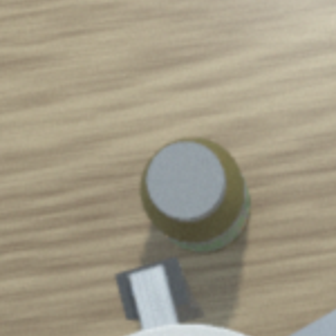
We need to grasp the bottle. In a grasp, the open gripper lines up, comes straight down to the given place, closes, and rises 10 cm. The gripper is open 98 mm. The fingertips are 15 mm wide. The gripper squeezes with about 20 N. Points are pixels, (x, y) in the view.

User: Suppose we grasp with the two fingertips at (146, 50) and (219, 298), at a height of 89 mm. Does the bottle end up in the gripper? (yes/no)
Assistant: yes
